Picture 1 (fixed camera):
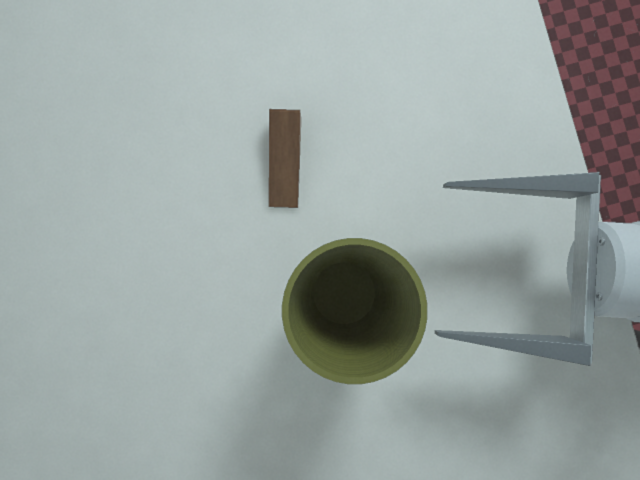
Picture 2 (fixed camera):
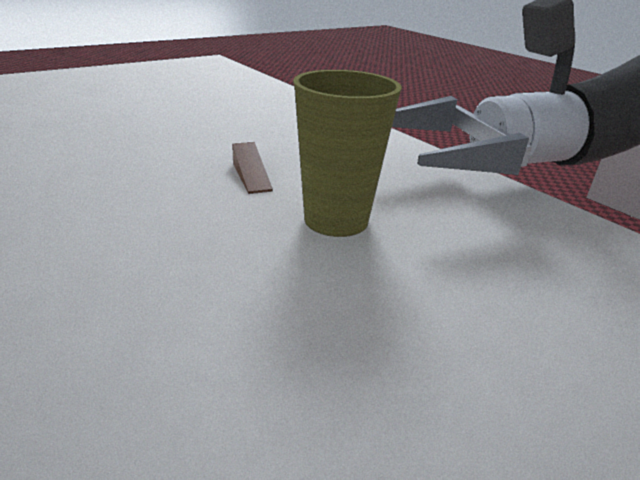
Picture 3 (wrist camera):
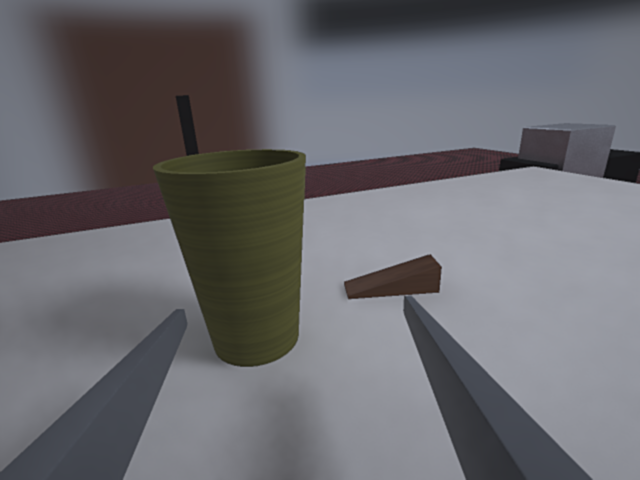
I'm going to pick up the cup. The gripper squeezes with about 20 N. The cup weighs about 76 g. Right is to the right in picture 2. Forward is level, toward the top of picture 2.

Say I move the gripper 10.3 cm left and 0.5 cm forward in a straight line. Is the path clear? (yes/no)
no
